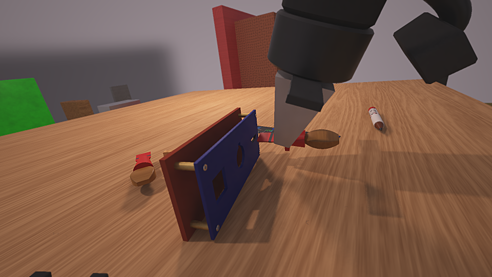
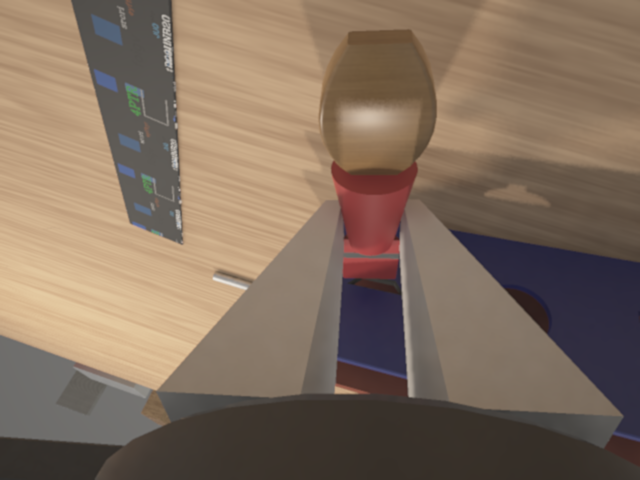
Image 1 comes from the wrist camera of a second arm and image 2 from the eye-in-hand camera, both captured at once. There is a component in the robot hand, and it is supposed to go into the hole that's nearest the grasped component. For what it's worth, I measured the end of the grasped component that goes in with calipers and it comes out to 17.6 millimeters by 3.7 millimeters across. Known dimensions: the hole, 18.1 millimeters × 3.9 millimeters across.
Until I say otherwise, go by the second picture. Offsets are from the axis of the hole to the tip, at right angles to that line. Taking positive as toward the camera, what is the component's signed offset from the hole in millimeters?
-0.8 mm
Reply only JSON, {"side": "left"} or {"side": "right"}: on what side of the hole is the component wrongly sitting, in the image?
{"side": "left"}
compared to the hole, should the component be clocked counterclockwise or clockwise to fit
clockwise
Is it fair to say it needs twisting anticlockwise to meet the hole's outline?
No
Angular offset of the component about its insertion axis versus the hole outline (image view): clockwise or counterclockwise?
counterclockwise
